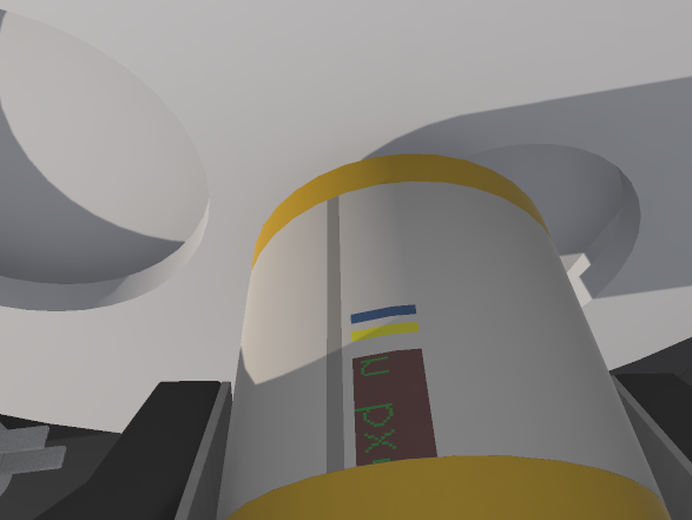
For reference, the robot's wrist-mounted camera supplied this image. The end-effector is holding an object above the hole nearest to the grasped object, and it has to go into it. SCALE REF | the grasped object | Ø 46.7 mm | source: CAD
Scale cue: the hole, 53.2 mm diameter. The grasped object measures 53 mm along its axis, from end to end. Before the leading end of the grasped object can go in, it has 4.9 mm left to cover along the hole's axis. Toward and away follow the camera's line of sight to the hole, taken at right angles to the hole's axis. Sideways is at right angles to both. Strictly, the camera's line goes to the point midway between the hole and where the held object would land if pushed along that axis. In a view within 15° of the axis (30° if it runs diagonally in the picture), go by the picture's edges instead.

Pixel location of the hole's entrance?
(491, 265)

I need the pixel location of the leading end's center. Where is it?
(397, 264)

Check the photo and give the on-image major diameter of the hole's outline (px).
304 px

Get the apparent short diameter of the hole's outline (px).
189 px

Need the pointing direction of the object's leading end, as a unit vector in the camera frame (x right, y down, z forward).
[-0.01, -0.69, 0.72]

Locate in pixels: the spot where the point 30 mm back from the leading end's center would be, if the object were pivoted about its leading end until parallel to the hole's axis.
(443, 440)

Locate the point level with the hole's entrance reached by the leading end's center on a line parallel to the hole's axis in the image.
(392, 243)

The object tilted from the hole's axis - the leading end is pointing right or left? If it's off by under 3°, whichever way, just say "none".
right

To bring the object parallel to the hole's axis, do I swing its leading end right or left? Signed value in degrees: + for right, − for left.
-5.2

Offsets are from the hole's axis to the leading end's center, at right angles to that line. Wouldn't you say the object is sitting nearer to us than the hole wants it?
Yes

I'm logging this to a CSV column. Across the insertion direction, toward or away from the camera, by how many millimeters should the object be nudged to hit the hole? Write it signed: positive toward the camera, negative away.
-14

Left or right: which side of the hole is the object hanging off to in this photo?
left

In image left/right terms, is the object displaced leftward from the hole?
Yes

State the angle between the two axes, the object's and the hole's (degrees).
5.5°
